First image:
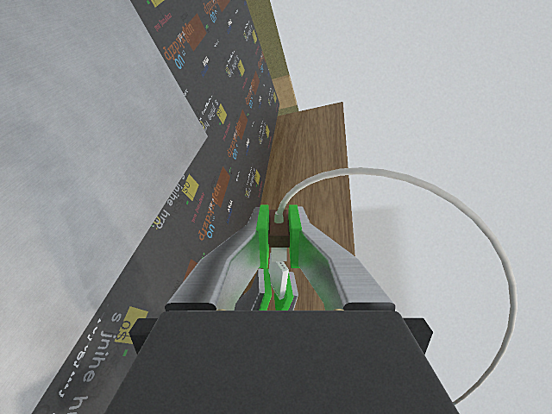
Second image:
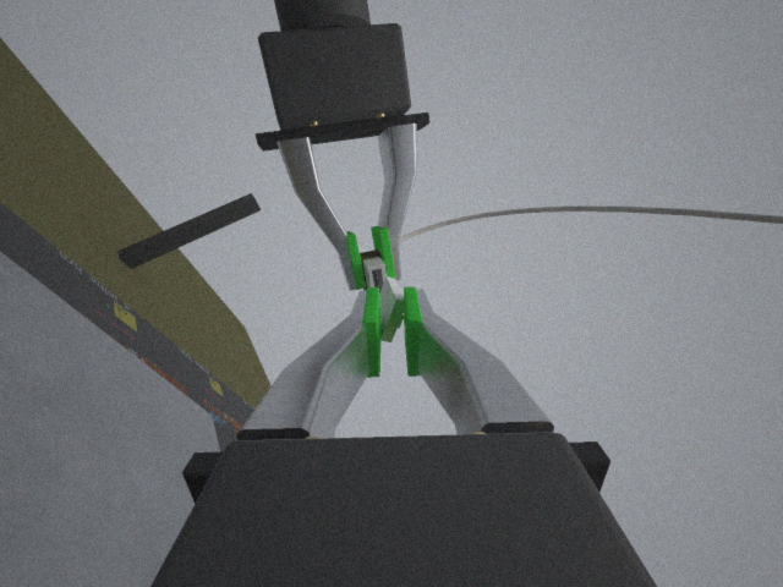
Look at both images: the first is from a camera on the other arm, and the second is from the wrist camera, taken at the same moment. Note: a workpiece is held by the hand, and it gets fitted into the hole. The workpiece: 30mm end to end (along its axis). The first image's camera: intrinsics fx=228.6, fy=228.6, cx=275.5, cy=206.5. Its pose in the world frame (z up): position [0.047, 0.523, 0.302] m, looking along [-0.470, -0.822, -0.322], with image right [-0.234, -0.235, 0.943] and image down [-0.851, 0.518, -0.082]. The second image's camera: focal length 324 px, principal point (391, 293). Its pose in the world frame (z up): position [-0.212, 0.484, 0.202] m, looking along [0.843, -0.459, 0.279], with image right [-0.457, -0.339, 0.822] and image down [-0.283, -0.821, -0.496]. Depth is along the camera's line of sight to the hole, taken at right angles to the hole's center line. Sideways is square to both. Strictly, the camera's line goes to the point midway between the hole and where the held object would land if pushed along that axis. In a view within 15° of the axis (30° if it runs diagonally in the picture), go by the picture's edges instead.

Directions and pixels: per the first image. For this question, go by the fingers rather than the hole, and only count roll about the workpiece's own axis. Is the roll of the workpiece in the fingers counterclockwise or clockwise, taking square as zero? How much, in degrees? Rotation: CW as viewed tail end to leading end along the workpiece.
clockwise, 21°

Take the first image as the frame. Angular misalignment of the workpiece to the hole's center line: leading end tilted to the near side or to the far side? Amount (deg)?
0°

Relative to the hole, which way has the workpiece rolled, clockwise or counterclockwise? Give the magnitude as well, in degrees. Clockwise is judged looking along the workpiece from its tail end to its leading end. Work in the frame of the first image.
clockwise, 27°

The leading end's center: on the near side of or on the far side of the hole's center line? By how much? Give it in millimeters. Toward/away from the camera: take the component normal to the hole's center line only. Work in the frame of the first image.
0 mm

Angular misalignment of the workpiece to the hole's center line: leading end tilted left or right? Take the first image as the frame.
right

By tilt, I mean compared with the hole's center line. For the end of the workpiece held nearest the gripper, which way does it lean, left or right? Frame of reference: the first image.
left

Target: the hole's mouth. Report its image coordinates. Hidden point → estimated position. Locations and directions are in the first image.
(279, 248)

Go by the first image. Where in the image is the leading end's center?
(279, 260)

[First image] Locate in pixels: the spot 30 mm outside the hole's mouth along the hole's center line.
(279, 277)

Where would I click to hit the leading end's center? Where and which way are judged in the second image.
(383, 294)

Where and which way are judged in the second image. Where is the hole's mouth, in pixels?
(379, 286)

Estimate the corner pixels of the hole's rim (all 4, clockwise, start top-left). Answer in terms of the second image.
(371, 270), (381, 268), (386, 301), (377, 303)

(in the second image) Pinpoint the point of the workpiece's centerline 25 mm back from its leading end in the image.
(392, 316)

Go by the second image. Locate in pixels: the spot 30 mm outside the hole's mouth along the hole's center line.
(392, 309)

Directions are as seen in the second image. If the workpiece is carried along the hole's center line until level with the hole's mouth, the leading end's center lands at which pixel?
(379, 286)

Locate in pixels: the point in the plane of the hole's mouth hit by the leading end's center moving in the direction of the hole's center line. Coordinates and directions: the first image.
(279, 248)

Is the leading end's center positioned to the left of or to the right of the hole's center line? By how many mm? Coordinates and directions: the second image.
0 mm

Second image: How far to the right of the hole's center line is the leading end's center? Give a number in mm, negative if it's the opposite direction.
0
